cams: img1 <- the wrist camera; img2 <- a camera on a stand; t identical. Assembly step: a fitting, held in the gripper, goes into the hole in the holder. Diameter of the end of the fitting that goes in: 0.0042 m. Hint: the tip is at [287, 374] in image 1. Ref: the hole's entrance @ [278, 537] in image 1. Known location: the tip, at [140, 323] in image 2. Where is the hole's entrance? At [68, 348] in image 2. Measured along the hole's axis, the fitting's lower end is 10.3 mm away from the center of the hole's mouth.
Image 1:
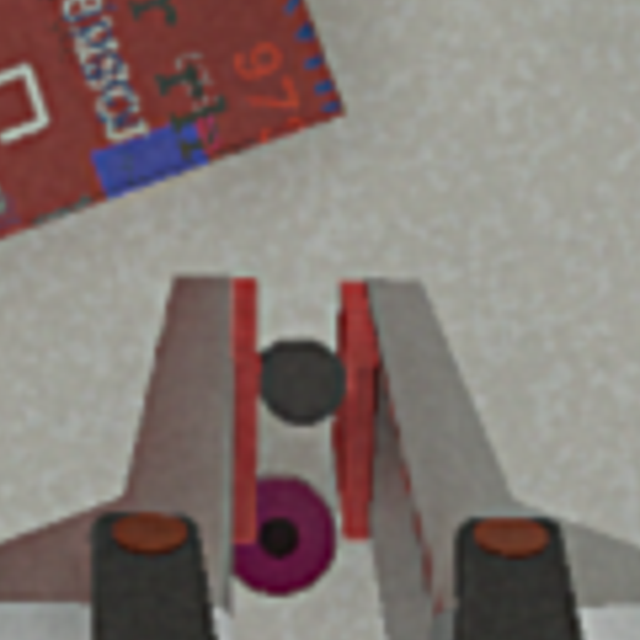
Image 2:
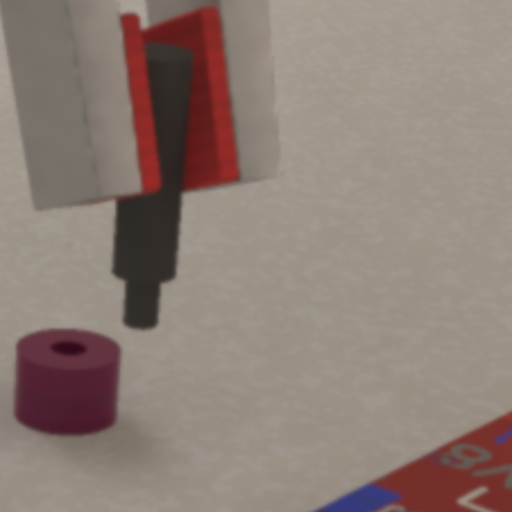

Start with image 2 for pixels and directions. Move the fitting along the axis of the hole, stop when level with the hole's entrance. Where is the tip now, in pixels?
[134, 404]

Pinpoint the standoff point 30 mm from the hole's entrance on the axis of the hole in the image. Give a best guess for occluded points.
[81, 115]

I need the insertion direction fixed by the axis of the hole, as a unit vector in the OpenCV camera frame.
[-0.04, 0.90, 0.44]

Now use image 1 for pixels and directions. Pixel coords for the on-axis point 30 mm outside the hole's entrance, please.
[290, 576]

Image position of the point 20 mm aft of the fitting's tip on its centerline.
[296, 378]

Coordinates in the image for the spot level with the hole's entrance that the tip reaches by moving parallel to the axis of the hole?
[284, 372]

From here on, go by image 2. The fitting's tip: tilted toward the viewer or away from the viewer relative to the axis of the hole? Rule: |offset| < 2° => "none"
none

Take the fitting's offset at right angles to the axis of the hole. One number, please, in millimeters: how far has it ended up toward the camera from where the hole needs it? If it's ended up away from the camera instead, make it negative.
+16.2 mm

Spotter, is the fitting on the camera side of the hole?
Yes

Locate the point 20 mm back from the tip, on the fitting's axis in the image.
[152, 158]

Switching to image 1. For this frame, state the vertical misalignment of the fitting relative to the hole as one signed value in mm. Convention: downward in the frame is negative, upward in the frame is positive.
+18.3 mm
